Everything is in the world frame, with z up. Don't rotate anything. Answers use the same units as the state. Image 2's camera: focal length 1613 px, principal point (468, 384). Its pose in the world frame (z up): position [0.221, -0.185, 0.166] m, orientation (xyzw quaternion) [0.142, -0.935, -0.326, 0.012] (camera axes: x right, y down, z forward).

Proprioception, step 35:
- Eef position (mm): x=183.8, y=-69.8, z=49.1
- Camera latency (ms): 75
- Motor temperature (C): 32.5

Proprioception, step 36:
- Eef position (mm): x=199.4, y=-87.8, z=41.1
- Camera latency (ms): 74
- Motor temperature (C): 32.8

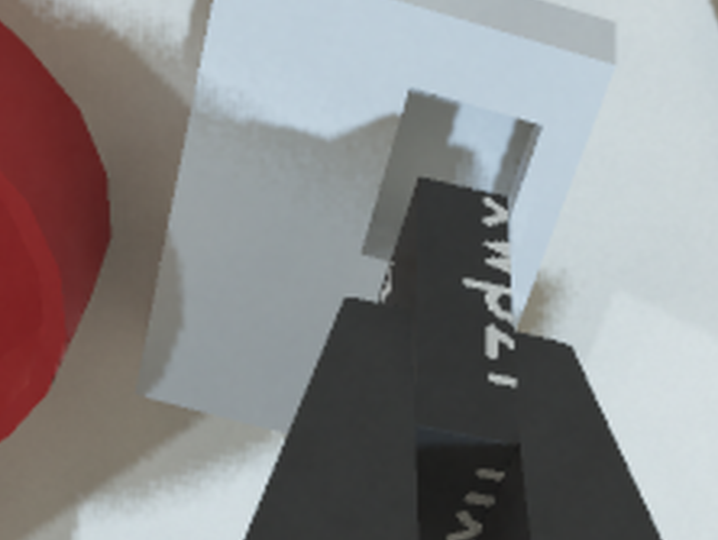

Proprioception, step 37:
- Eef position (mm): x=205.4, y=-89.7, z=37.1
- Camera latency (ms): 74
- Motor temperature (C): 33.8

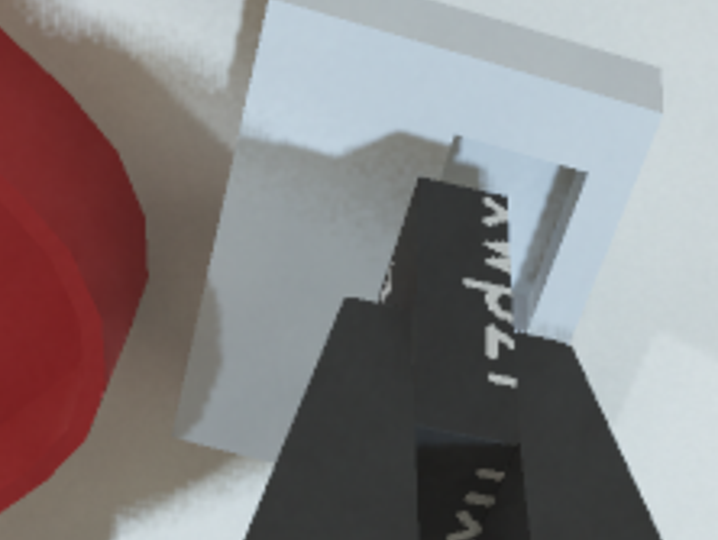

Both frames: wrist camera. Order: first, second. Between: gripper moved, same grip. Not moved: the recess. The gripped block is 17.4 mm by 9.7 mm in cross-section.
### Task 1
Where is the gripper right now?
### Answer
x=205.4, y=-89.7, z=37.1
